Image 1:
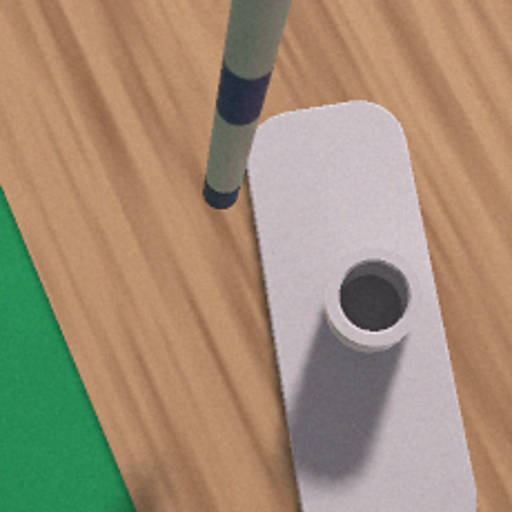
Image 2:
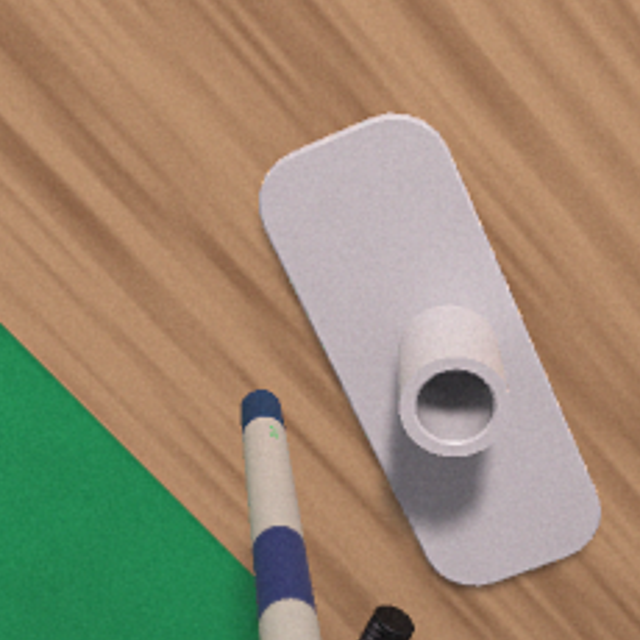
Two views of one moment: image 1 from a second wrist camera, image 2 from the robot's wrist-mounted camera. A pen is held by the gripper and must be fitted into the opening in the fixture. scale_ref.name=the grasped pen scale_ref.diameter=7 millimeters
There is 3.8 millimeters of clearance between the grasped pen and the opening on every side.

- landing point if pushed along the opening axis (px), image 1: [229, 212]
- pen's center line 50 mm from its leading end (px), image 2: [277, 541]
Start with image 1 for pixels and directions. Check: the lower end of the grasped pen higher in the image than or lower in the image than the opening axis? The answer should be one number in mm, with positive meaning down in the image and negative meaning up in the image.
-18
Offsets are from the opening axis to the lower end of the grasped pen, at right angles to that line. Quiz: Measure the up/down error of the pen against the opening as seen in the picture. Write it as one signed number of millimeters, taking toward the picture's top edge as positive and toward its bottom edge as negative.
+18 mm
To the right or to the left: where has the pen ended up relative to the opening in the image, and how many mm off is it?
To the left, 31 mm
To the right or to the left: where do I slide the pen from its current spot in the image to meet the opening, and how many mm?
To the right, 31 mm
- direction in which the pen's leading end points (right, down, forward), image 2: [-0.10, -0.26, 0.96]
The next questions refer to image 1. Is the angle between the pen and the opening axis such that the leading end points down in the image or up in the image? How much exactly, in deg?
down, 3°
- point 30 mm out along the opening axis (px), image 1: [381, 278]
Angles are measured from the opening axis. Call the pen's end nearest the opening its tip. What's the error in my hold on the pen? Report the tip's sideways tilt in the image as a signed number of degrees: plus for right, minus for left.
-9°
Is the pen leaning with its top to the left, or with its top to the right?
Top to the right
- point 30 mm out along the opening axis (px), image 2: [465, 489]
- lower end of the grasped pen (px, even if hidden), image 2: [260, 406]
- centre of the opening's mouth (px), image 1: [373, 296]
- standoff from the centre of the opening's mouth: 20 mm
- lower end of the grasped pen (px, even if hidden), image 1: [220, 193]
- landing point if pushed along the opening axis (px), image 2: [269, 357]
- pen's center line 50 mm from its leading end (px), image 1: [238, 109]
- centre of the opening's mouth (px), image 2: [455, 407]
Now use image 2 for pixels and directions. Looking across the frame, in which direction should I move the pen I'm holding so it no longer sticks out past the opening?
To the right.
